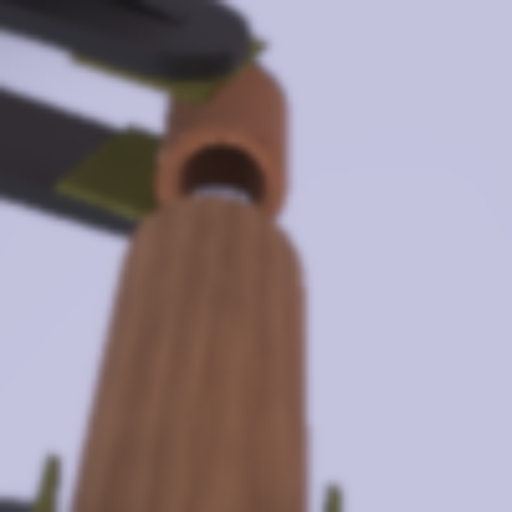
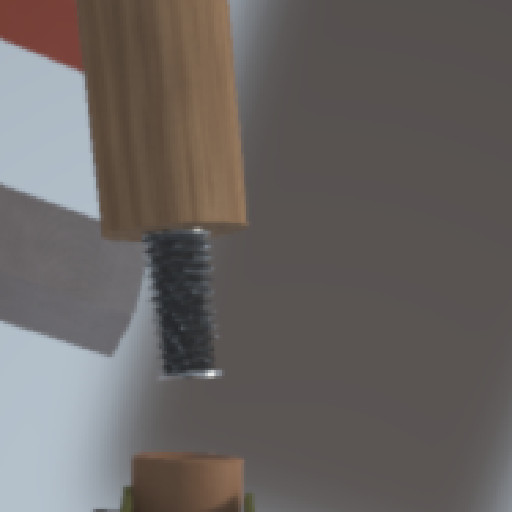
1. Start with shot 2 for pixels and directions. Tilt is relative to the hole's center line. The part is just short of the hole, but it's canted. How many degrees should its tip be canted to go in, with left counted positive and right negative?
+6.9°
